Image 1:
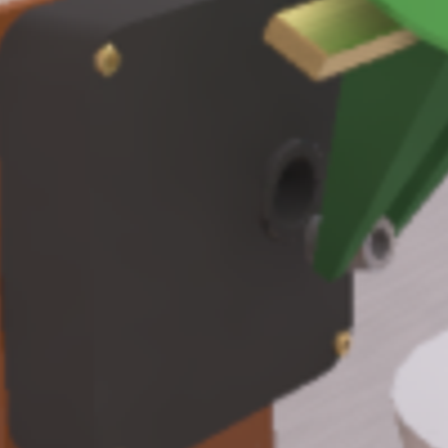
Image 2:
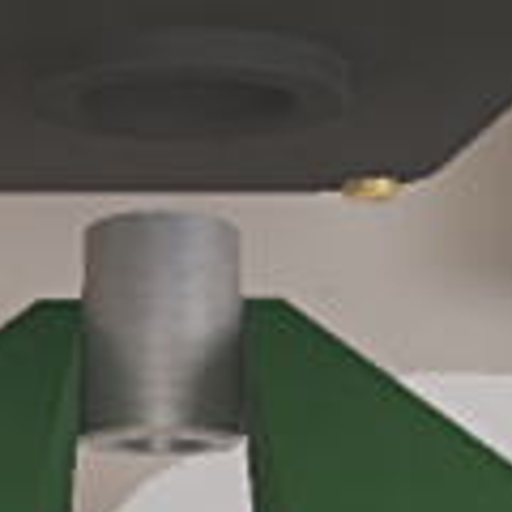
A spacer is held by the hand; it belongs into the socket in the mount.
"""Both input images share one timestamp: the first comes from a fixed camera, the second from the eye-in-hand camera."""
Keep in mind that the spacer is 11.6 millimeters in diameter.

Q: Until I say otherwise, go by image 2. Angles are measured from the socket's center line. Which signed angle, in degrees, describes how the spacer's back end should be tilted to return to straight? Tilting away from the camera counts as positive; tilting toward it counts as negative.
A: +10°
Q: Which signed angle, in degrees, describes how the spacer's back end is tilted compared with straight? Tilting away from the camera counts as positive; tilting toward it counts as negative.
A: -10°
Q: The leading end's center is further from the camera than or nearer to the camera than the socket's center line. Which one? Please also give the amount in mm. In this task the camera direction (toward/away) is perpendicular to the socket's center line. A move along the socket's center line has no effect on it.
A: Further, 8.9 mm
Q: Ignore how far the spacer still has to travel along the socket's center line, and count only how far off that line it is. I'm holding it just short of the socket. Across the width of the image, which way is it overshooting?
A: To the left.
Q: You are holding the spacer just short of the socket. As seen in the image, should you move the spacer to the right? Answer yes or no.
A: Yes
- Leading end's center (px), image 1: [320, 241]
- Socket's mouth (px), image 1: [296, 192]
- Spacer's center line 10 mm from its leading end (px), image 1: [359, 242]
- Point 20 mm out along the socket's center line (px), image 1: [374, 210]
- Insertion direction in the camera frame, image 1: [-0.86, -0.16, 0.48]
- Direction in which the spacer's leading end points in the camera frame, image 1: [-0.85, 0.00, 0.53]
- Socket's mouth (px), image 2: [186, 108]
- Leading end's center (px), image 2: [162, 235]
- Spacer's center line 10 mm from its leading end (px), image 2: [161, 369]
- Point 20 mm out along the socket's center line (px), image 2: [187, 407]
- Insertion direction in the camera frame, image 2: [0.00, -1.00, 0.09]
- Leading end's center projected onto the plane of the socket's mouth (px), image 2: [162, 136]
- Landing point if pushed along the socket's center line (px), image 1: [292, 234]
